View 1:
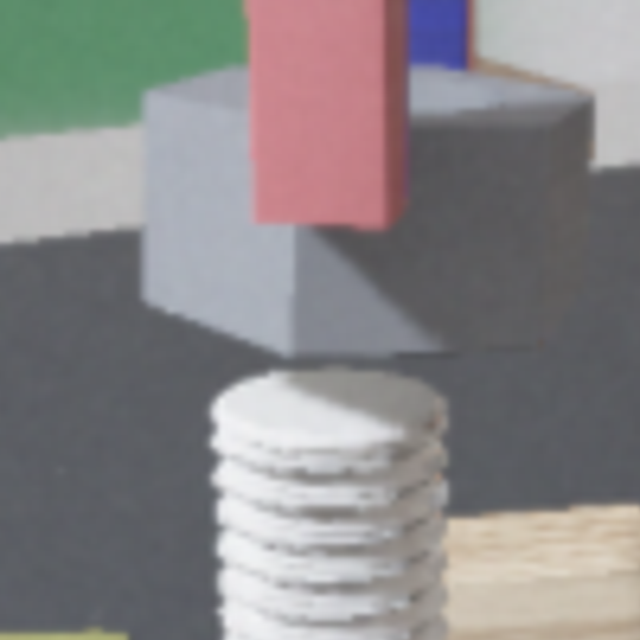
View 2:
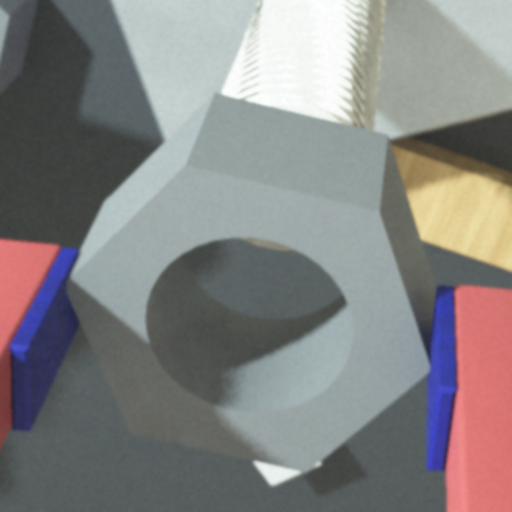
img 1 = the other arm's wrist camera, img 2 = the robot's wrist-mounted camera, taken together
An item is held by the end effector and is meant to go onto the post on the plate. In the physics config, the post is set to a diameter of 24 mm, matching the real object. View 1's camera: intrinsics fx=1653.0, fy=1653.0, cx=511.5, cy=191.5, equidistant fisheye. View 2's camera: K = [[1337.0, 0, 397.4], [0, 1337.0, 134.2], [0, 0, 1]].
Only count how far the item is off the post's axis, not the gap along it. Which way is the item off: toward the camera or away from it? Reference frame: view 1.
Toward the camera, 0.8 mm.

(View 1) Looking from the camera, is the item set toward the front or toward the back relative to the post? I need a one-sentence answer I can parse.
It is set toward the front.

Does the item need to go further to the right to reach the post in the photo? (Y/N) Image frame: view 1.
N

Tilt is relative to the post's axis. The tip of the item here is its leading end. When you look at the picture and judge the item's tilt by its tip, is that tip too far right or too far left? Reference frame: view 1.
The tip is too far left.
